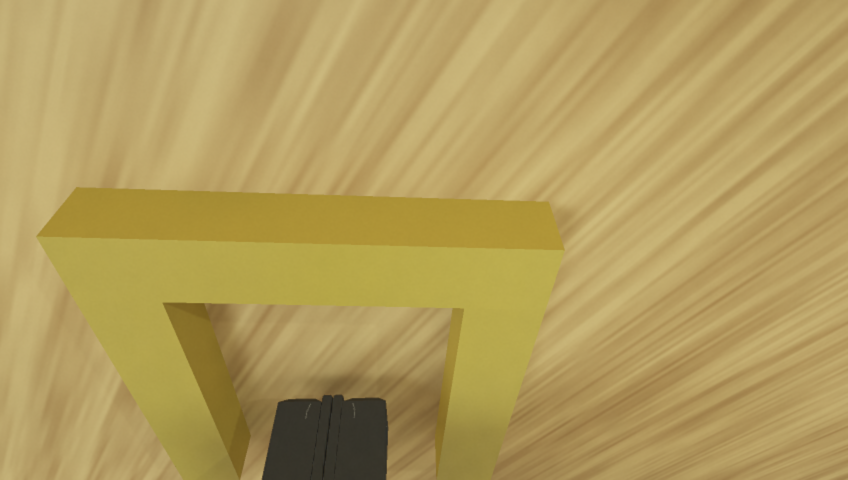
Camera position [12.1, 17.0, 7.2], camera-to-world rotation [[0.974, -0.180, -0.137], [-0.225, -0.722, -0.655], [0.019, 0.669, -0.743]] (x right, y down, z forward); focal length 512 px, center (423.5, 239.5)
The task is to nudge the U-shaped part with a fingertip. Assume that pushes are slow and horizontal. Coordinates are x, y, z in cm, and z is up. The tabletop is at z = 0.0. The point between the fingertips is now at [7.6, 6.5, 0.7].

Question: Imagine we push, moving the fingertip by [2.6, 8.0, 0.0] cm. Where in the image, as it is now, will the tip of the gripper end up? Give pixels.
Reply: [320, 75]

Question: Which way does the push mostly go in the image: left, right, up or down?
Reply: up

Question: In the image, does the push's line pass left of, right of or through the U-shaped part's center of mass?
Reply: Through it

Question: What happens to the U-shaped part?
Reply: It slides along with almost no turn.

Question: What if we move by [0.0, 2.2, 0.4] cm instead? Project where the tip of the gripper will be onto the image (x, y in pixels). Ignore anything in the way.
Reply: [298, 374]

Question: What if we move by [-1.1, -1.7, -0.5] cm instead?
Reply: [320, 427]
